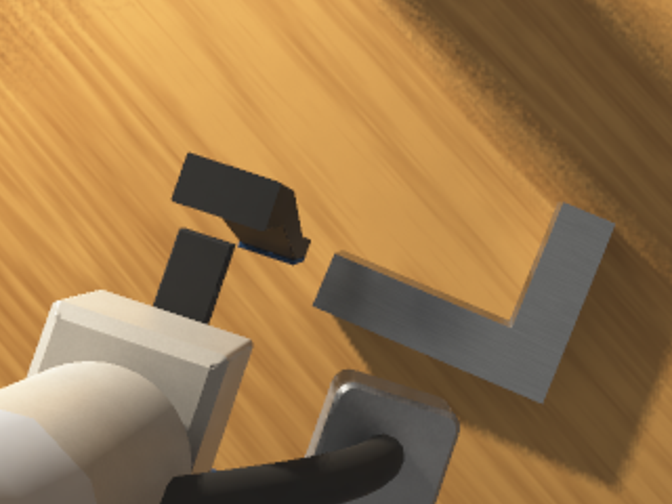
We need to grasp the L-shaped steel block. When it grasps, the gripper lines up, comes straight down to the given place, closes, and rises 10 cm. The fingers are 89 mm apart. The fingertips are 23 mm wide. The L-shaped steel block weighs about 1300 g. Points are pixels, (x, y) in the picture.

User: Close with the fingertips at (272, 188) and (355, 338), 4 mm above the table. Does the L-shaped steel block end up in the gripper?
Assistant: No
